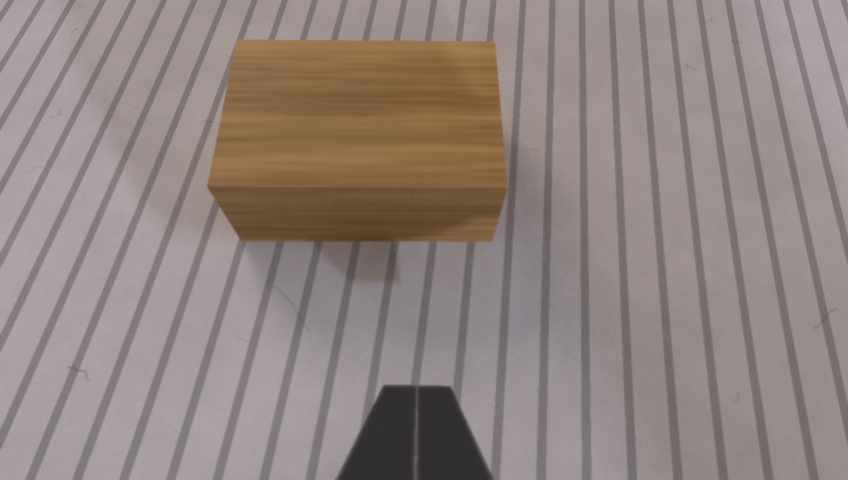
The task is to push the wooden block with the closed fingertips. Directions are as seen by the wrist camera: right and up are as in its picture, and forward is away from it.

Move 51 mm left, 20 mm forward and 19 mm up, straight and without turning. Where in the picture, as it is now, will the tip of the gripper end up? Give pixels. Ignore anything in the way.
(198, 295)

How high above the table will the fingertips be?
13 mm

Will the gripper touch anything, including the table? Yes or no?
No

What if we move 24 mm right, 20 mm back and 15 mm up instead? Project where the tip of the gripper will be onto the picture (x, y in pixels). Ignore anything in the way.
(564, 342)

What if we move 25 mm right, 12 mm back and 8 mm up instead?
(562, 374)
